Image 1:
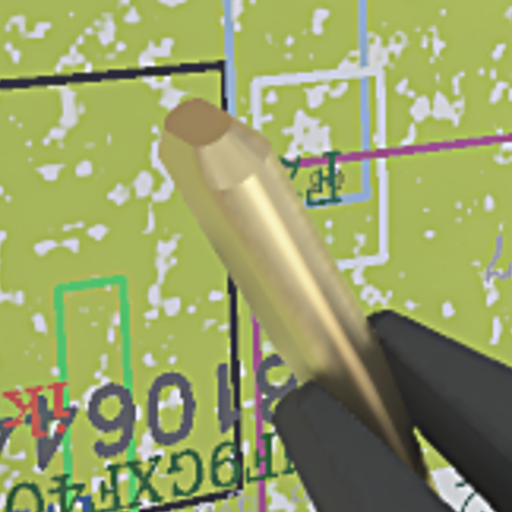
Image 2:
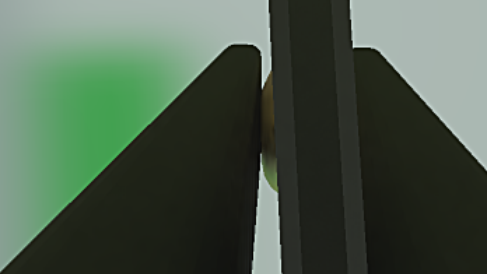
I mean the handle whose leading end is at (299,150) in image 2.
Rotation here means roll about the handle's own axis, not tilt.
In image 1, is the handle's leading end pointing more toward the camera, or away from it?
toward
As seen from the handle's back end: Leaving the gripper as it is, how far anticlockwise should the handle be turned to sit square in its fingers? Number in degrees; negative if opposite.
-5
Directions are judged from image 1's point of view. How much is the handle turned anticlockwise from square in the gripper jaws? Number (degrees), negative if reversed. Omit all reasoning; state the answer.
-5
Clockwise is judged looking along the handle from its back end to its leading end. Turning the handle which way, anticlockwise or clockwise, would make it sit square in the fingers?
clockwise
